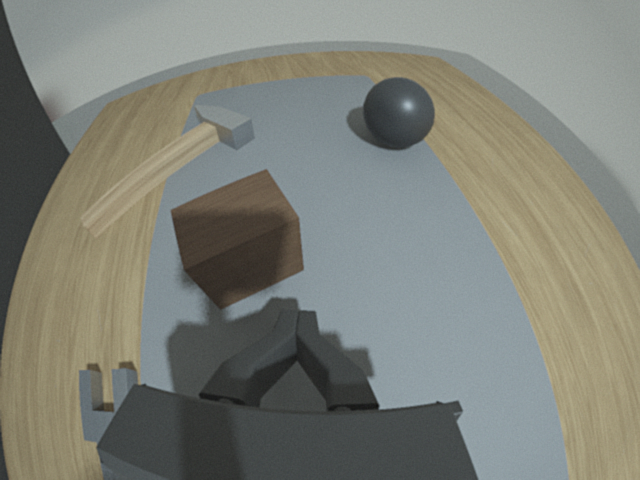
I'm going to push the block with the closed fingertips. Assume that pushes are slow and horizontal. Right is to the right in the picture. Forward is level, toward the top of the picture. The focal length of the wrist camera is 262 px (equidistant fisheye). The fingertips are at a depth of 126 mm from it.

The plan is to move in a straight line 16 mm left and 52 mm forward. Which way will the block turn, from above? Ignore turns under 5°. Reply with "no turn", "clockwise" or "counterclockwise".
counterclockwise

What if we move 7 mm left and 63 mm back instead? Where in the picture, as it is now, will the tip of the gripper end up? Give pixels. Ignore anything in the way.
[281, 449]

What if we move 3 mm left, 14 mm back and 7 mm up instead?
[290, 351]
